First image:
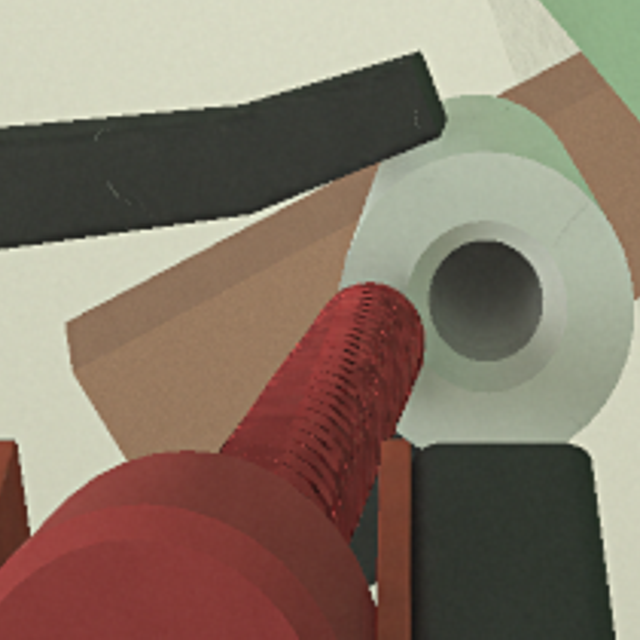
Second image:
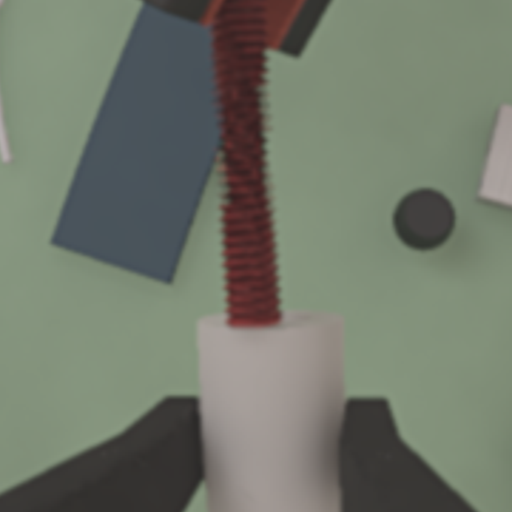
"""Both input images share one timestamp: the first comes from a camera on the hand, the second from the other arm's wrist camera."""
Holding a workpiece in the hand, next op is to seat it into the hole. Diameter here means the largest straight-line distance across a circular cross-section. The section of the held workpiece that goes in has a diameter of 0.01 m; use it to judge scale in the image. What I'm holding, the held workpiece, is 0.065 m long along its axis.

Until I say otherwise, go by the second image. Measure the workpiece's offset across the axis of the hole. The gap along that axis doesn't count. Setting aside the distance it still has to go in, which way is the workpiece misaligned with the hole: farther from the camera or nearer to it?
Nearer

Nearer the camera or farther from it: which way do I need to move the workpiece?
Farther from it.

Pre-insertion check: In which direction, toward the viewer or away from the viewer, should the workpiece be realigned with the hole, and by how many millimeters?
Away from the viewer, 10.1 mm

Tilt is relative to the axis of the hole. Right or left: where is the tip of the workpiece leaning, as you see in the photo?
right

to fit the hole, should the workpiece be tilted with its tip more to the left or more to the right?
left

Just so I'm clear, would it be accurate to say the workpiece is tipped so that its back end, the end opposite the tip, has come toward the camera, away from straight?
Yes

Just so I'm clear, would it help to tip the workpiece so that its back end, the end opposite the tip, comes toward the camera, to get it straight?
No

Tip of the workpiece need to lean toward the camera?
Yes

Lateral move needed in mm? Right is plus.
2.9 mm
